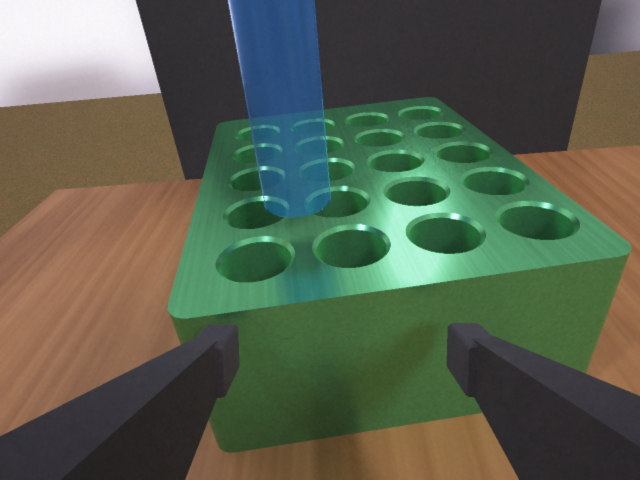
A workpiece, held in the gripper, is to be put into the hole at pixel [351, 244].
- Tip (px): x=297, y=202
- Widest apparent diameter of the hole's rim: 70 px
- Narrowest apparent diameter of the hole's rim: 39 px
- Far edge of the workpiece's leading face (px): x=298, y=189
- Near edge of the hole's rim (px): x=354, y=265
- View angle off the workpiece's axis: 63°
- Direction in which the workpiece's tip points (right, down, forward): [0.09, 0.84, 0.54]
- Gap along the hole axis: 10.5 mm
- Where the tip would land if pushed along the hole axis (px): x=301, y=229
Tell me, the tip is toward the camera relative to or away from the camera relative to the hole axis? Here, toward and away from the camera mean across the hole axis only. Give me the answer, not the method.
Away
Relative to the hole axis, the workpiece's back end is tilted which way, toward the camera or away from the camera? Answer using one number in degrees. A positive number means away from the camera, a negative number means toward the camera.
0
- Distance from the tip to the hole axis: 19.8 mm
